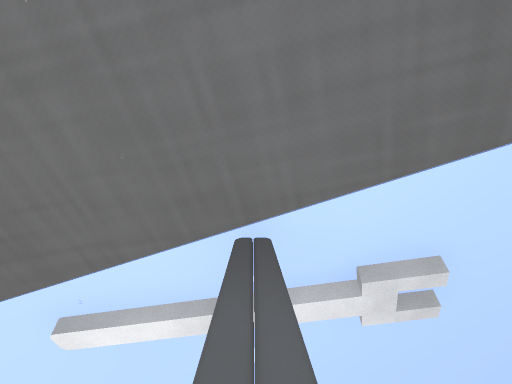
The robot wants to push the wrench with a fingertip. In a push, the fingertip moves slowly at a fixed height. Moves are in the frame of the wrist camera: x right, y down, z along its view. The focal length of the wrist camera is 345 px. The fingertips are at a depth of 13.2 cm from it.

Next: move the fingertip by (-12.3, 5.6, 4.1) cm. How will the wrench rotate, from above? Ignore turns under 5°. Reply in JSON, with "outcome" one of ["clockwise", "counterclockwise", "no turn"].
{"outcome": "no turn"}
